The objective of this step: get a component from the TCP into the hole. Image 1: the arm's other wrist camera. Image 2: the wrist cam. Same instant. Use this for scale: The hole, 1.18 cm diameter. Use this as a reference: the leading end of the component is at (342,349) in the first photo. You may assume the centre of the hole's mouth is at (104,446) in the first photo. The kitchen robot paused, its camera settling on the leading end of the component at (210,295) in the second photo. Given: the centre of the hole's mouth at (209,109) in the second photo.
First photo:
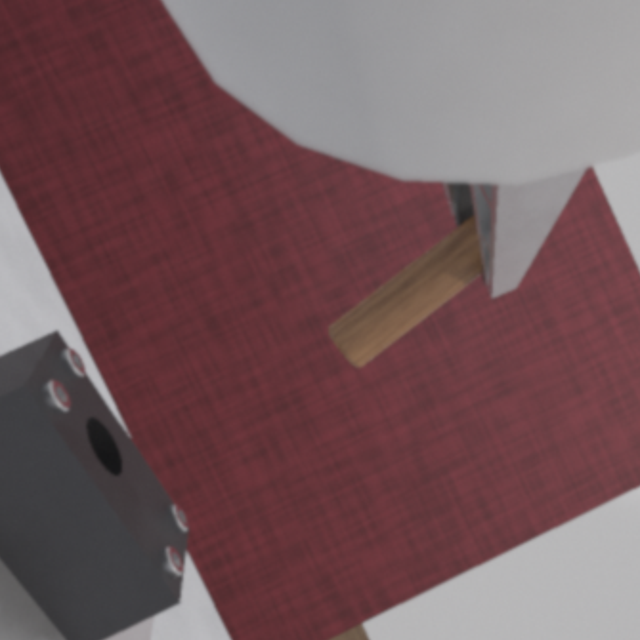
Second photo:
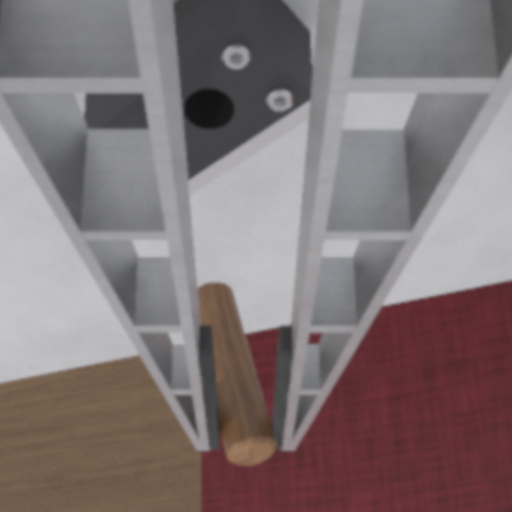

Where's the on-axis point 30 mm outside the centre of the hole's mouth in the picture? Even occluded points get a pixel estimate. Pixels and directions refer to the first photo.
(257,375)

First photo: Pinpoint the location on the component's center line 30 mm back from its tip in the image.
(465,254)

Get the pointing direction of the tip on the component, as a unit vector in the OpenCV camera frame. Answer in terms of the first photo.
[-0.79, 0.61, -0.04]

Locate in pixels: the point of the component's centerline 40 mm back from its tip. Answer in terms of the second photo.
(252,452)

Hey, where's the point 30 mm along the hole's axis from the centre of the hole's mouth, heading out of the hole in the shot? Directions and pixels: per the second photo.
(209,217)

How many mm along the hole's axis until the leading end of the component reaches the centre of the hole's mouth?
45.5 mm

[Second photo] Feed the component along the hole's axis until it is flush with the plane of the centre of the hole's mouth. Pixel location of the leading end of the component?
(209,130)

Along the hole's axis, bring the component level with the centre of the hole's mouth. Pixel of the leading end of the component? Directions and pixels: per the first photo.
(120,452)

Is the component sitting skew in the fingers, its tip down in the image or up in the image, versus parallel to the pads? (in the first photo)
down

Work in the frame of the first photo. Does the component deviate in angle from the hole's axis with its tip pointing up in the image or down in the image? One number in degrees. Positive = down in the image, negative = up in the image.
13

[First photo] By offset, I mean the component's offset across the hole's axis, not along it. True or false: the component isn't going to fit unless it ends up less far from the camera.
True

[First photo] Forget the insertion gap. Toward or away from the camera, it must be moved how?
Toward the camera

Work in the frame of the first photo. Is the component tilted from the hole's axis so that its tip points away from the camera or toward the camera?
away

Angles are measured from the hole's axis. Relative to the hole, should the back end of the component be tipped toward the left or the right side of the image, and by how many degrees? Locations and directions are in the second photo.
Toward the left side, 11 degrees

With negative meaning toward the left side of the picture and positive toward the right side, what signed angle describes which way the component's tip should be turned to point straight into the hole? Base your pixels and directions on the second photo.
+11°
